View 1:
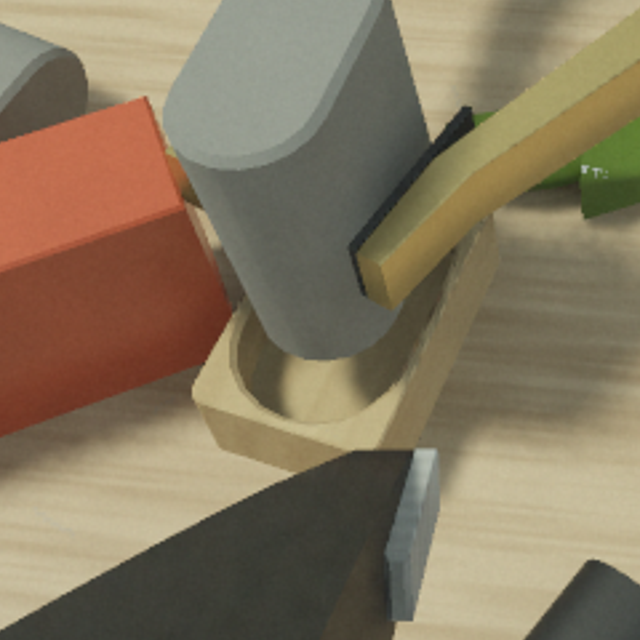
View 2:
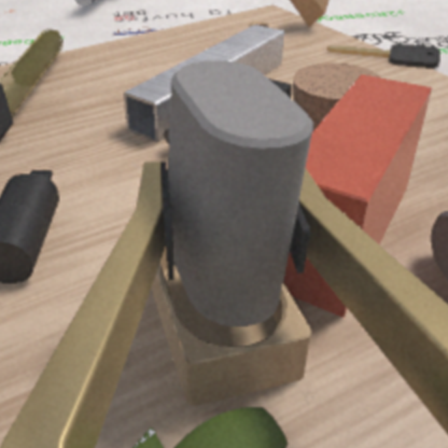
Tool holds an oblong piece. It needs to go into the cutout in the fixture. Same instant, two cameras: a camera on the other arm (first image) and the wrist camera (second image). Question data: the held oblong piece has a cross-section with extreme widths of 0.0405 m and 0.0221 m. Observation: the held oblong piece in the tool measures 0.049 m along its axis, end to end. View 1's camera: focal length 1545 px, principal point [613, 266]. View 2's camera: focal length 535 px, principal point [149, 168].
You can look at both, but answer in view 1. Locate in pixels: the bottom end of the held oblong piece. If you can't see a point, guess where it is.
[356, 255]
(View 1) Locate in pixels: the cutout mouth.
[346, 294]
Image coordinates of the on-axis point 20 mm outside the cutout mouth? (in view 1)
[325, 223]
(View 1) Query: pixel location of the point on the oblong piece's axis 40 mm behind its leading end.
[292, 89]
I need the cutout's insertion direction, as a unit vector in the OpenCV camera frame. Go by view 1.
[0.01, 0.54, 0.84]
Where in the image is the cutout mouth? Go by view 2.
[217, 275]
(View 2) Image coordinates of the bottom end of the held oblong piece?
[218, 269]
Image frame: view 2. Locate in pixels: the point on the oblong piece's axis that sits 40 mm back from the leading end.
[232, 133]
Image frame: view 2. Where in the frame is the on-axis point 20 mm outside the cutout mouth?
[218, 218]
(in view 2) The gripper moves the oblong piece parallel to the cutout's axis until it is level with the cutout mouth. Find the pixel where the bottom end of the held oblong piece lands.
[218, 286]
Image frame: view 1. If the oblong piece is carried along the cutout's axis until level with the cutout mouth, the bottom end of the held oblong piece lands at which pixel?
[362, 276]
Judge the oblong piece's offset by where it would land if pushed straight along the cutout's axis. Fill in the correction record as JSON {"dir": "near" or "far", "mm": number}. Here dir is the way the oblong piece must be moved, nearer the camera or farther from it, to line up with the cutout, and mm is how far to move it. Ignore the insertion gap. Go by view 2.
{"dir": "far", "mm": 4}
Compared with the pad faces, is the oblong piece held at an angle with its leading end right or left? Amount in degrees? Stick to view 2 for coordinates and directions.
Left, 4°
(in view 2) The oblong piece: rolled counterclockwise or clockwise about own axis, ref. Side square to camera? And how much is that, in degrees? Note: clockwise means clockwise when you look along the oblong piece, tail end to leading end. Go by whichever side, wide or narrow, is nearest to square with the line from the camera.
Counterclockwise, 25°
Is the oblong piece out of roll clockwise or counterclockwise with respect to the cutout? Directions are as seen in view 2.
Counterclockwise
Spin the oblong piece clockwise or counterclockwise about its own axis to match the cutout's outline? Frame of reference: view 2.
Clockwise
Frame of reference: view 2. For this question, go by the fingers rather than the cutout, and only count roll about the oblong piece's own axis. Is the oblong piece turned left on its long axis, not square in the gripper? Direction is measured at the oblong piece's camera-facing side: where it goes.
No
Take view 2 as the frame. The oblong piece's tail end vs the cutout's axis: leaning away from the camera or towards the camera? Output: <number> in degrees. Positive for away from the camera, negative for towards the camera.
1
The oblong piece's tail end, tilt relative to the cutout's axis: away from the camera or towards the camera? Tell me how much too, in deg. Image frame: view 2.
Away, 1°
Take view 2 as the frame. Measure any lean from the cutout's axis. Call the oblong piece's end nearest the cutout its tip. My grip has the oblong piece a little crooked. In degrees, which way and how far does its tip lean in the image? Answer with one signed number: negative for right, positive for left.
4°
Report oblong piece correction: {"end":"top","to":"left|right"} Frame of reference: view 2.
{"end":"top","to":"left"}
